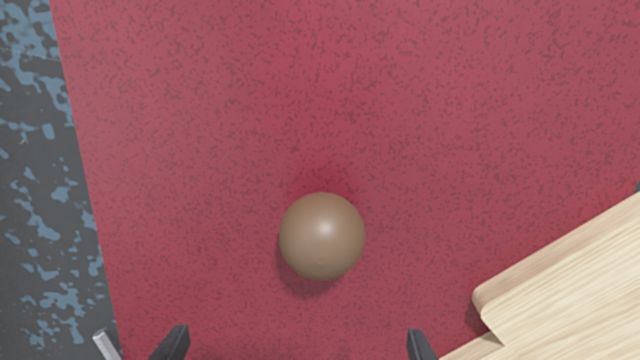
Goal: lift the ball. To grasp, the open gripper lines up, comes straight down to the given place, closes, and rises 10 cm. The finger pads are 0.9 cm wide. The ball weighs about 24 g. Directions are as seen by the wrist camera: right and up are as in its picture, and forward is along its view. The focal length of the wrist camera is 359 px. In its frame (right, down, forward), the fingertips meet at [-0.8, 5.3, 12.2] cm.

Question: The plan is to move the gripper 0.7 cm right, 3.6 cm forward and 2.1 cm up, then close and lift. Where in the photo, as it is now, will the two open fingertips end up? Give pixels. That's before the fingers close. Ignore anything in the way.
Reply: [234, 250] and [403, 252]

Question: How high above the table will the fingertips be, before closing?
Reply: 4.0 cm

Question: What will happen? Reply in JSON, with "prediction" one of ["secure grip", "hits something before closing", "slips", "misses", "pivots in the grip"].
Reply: {"prediction": "slips"}

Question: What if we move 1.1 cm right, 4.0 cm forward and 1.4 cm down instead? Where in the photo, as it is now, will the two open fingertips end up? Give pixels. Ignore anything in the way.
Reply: [246, 325] and [409, 328]

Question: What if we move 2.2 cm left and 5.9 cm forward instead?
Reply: [188, 283] and [334, 285]
